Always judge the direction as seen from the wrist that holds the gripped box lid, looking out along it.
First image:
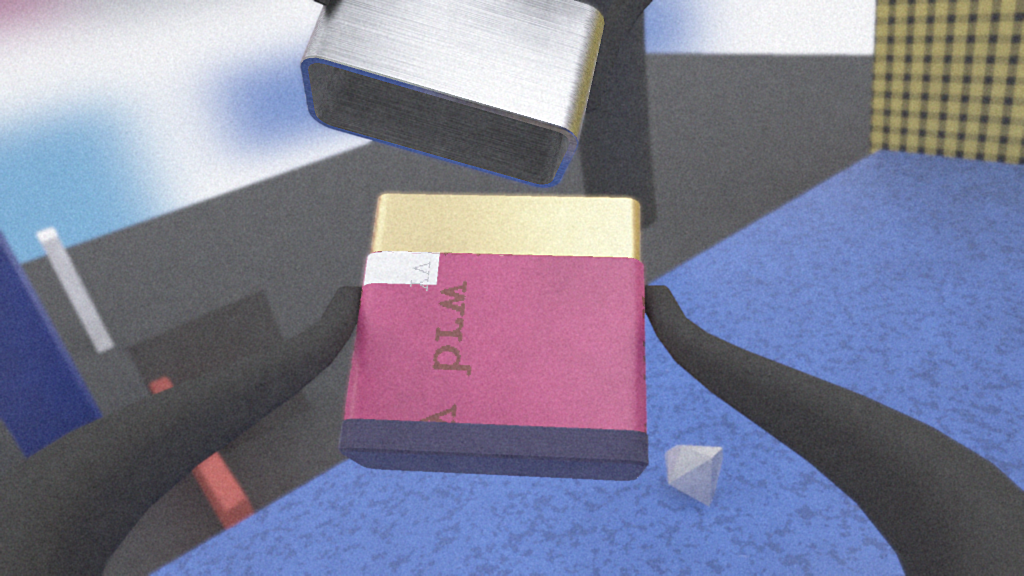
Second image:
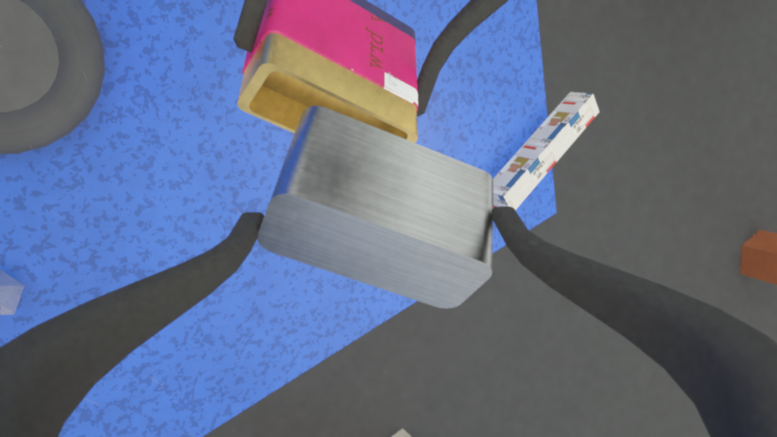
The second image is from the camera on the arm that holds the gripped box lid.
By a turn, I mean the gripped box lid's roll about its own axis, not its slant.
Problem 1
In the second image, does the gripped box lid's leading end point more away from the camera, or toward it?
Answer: Away

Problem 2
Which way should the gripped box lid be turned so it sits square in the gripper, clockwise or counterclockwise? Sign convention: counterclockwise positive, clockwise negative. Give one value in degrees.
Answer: +22

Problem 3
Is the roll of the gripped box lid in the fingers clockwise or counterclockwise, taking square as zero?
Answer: Clockwise
